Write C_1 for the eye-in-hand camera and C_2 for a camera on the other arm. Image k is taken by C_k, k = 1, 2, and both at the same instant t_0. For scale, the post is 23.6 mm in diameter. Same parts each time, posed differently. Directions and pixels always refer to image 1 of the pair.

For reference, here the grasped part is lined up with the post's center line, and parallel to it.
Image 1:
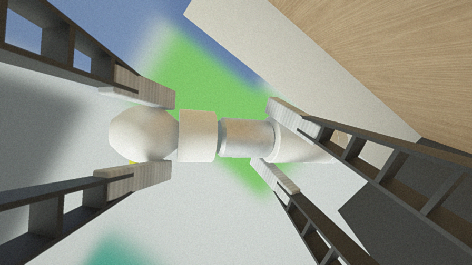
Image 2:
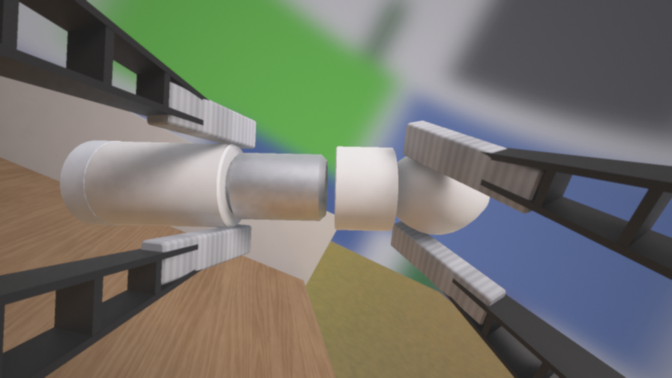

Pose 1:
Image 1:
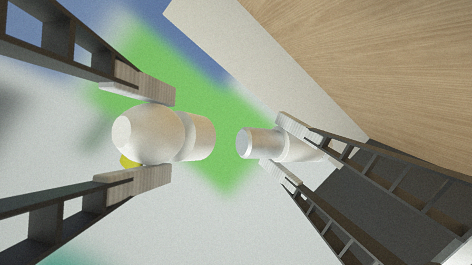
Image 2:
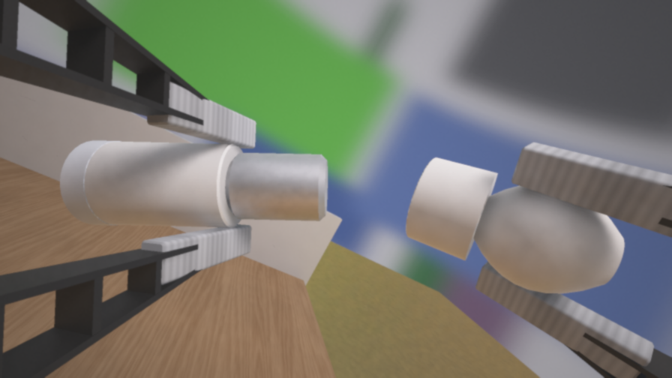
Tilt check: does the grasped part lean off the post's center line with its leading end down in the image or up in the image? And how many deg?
1 deg down

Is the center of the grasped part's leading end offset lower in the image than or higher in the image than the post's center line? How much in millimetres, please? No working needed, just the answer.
1.9 mm higher
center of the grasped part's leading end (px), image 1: (197, 137)
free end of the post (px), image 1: (241, 142)
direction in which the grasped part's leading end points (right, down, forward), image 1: [0.49, 0.07, 0.87]
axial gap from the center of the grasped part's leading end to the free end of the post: 34.1 mm

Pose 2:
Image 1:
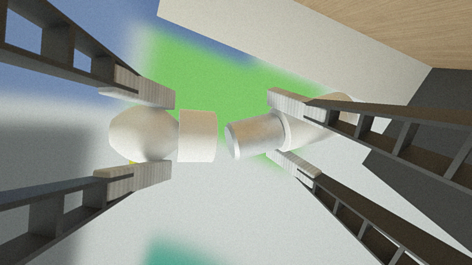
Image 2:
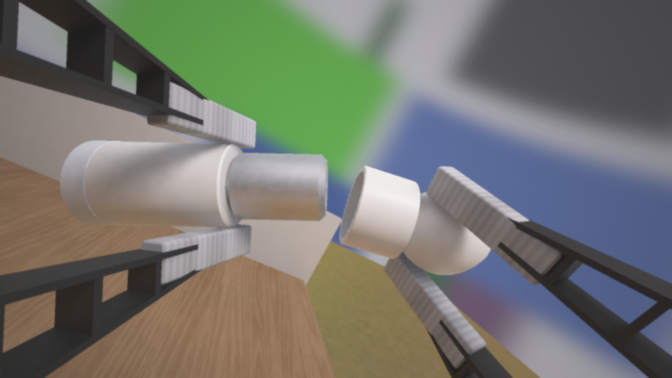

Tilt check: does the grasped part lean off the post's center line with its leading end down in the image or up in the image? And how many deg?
16 deg down

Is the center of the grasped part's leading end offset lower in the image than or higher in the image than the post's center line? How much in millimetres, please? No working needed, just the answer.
5.8 mm higher
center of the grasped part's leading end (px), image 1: (212, 136)
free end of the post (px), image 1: (229, 142)
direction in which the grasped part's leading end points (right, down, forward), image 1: [0.95, 0.05, 0.30]
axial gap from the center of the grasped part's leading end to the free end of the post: 9.2 mm

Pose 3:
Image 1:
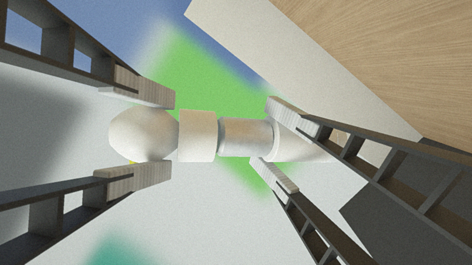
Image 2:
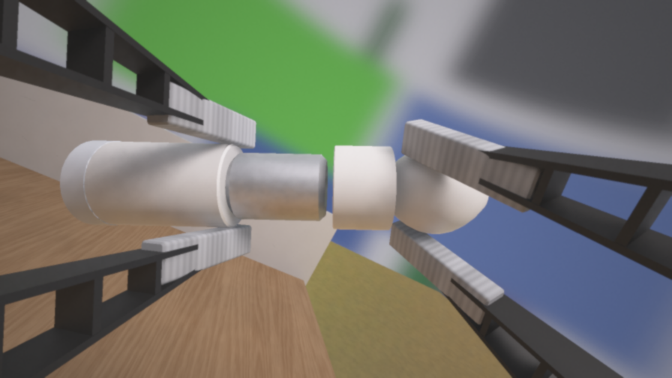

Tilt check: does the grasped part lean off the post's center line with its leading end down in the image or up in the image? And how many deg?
0 deg

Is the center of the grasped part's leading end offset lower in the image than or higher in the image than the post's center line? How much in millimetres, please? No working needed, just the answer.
0.4 mm lower
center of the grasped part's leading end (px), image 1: (212, 136)
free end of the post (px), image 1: (217, 136)
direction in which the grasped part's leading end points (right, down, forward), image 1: [0.95, 0.05, 0.30]
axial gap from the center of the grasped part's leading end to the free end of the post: 2.7 mm

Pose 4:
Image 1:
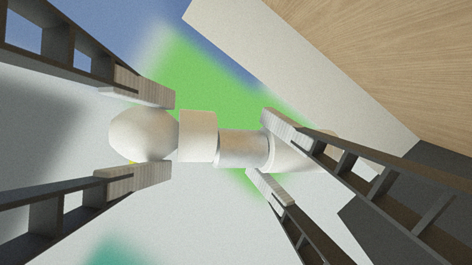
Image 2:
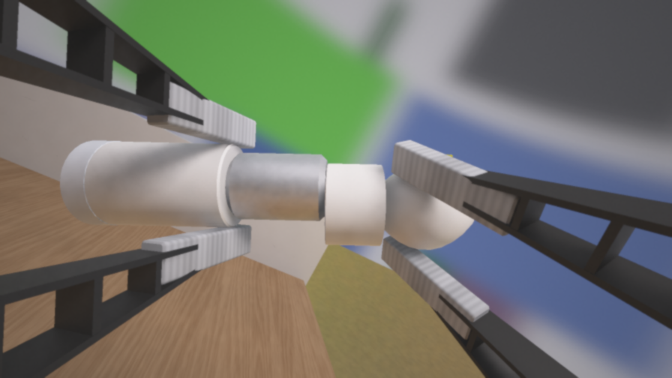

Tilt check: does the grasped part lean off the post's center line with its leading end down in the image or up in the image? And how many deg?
0 deg

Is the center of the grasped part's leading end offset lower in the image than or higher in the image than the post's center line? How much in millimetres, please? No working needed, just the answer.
6.4 mm higher
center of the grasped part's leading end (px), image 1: (212, 136)
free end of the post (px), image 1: (212, 147)
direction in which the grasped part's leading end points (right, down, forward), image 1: [0.95, 0.05, 0.30]
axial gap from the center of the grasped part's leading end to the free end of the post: 0.1 mm
